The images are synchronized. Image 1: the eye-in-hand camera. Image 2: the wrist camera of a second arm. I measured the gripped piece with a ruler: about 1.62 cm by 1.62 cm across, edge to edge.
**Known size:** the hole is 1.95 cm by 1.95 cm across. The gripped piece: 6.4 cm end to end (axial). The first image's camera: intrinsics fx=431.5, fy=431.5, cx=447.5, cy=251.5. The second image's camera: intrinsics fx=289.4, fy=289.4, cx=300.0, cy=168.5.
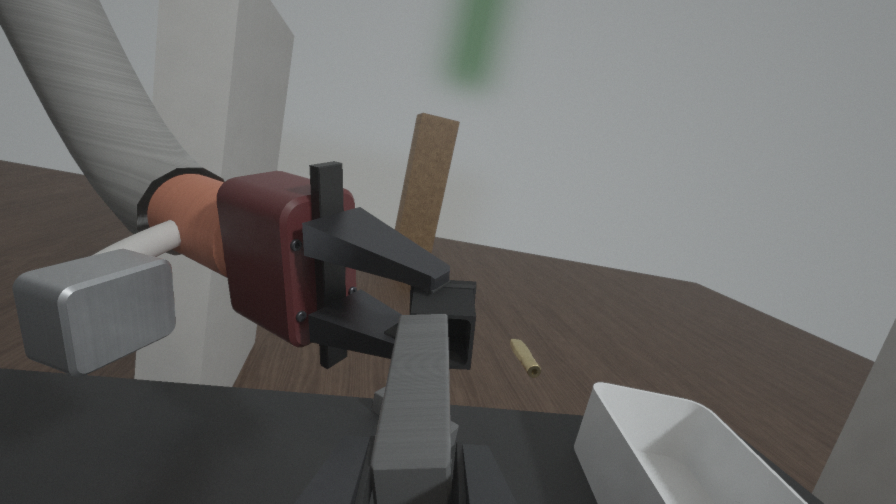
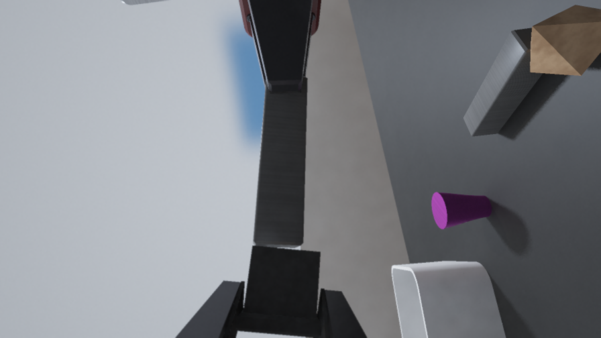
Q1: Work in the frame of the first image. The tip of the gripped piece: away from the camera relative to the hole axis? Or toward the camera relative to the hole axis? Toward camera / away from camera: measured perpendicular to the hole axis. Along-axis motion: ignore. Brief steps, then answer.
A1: The first image: tip at (424, 334), hole at (441, 342)
The second image: tip at (276, 246), hole at (286, 250)
Let g be the gap along the axis, d the offset away from the first image's camera, and s the offset to the right in the first image
s ≈ -6.0 mm
In the first image it looks -2.7 mm out along the axis: 0.57 g + 0.82 d + 0.03 s = -2.7
In the second image it looks 1.1 mm out along the axis: 1.0 g - 0.05 s = 1.1
Solving: g = 0.8 mm, d = -3.6 mm
Final answer: Toward
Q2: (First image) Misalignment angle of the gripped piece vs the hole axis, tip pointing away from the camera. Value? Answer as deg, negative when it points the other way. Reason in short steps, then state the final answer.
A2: If it were straight, the gripped piece would be seen about 34° from end-on
It's seen about 30° from end-on
Its back end leans 34 - 30 = 4° toward the camera, so its tip points away from the camera
Final answer: +4
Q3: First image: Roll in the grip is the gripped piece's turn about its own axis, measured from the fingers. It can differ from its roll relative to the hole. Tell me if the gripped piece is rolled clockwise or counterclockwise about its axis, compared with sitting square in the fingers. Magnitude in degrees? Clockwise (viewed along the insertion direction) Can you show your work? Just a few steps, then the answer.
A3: Across its tip, its midline runs from (403, 335) to (445, 333)
Square in the fingers, that would run from (403, 332) to (445, 335)
So it's rolled about 7° counterclockwise
Final answer: Counterclockwise, 7 degrees
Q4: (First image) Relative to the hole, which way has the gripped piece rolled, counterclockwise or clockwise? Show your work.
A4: Across its tip, its midline runs from (403, 335) to (445, 333)
Matched to the hole, that would run from (403, 333) to (445, 335)
So it's rolled about 6° counterclockwise
Final answer: Counterclockwise
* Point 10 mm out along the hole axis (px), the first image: (441, 359)
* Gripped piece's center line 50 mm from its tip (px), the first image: (415, 443)
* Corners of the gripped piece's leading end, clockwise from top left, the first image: (402, 316), (444, 314), (446, 351), (405, 353)
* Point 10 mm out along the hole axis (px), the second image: (289, 222)
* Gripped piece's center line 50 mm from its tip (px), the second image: (283, 116)
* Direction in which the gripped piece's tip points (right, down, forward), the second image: [-0.03, 0.95, -0.32]
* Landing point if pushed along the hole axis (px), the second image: (276, 248)
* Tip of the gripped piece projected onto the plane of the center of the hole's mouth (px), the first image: (424, 333)
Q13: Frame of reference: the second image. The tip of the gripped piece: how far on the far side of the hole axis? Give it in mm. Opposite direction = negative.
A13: -6.0
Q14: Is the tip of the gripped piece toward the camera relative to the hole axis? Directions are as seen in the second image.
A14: Yes
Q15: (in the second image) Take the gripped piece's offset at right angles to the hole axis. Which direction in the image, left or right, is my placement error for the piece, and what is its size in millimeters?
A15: Left, 3.5 mm
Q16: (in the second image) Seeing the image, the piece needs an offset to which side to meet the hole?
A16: The right
